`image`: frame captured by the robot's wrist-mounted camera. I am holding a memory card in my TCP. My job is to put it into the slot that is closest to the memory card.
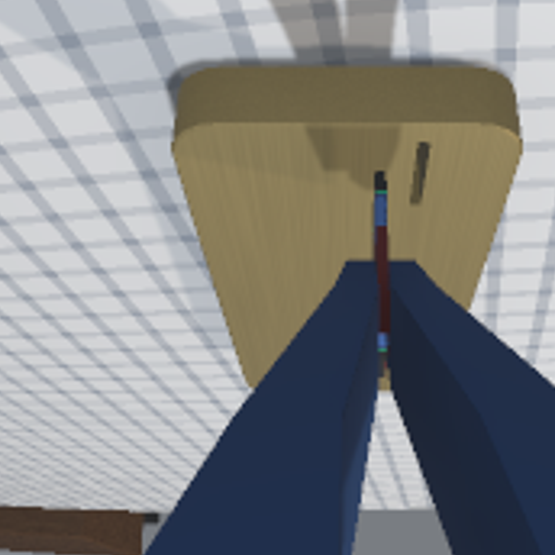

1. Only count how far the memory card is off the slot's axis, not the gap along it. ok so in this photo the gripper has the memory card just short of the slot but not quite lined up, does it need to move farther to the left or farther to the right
farther to the right
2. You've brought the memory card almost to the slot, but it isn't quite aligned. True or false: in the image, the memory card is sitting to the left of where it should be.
True
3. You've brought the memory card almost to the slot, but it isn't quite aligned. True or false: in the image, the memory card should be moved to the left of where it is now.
False
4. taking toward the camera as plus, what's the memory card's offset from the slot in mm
+5.4 mm
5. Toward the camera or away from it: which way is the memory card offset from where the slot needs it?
Toward
